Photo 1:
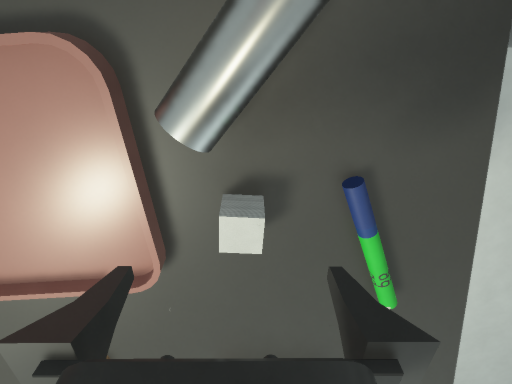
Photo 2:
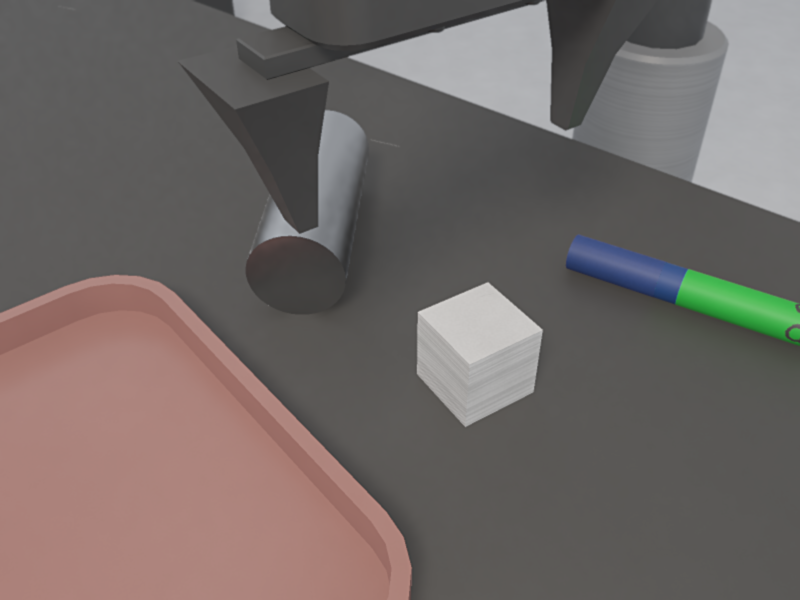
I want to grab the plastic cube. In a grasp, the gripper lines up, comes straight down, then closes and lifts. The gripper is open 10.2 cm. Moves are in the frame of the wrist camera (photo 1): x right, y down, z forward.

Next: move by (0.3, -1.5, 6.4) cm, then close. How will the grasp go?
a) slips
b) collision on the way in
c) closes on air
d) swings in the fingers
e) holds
e

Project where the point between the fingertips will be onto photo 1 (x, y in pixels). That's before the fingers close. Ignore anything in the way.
(242, 228)

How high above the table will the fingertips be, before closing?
2.4 cm

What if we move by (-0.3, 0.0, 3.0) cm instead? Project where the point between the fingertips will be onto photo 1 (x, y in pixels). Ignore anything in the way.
(230, 258)

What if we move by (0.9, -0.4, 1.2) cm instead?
(249, 258)
